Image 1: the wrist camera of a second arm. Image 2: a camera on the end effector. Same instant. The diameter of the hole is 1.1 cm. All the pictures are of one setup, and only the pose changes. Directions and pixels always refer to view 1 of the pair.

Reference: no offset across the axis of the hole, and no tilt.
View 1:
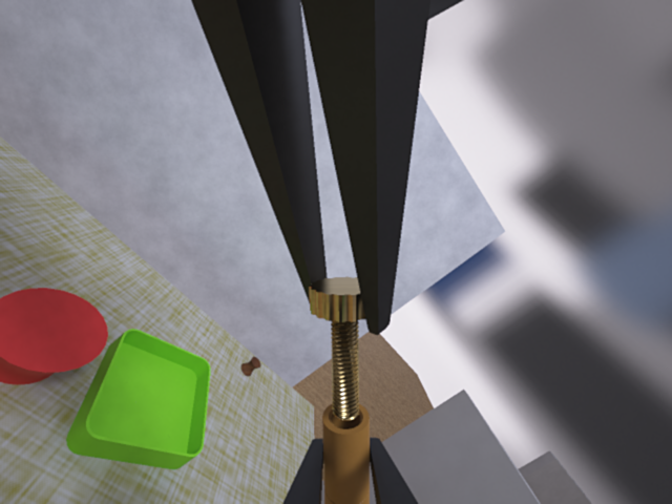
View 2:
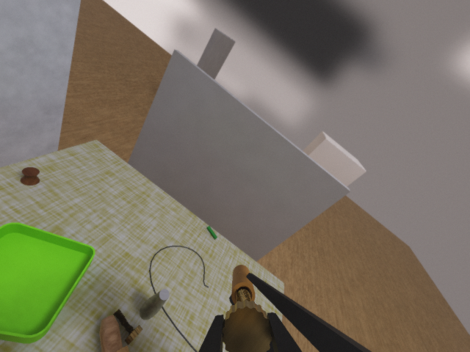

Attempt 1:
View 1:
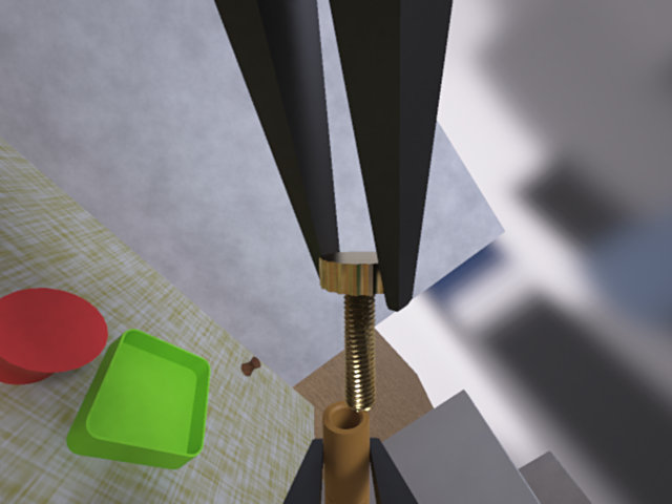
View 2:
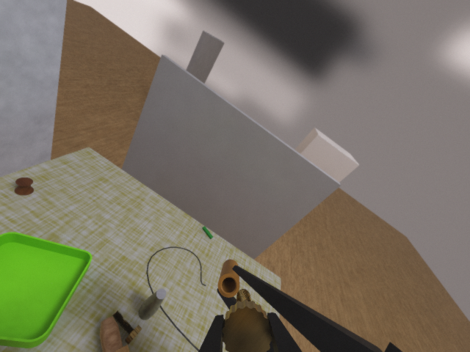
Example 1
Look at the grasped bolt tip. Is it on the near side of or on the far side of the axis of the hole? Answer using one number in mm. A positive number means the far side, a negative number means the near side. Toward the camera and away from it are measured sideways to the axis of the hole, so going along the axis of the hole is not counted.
-10.1
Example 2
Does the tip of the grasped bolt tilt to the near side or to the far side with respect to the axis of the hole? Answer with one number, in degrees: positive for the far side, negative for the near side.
0
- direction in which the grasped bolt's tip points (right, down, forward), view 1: [0.02, 0.99, 0.14]

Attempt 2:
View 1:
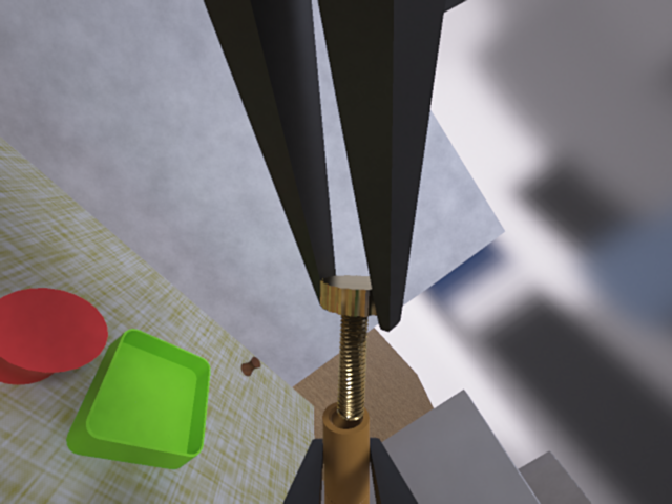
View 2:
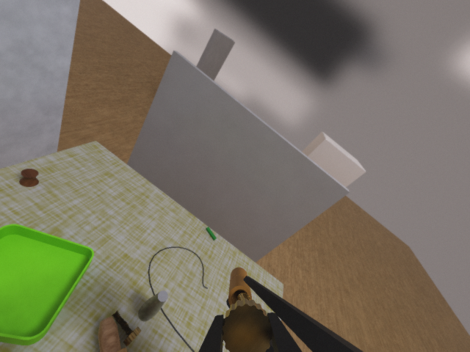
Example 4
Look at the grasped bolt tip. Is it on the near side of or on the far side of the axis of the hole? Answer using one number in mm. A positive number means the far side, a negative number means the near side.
-1.5
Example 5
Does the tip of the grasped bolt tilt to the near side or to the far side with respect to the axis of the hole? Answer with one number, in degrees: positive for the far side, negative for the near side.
-3
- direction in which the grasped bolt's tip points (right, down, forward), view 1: [-0.03, 0.99, 0.10]

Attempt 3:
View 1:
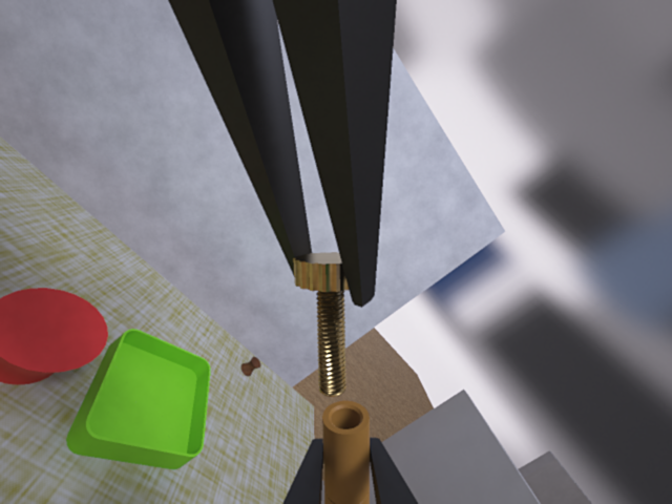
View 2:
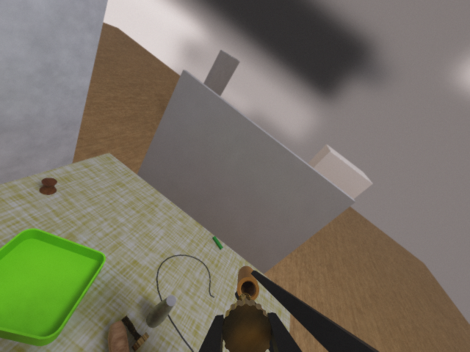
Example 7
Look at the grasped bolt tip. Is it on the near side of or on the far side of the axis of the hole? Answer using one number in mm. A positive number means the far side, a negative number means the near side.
-0.8
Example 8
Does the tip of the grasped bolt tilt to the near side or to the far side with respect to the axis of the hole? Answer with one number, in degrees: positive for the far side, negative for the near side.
0
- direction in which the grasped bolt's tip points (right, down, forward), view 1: [0.02, 0.99, 0.14]
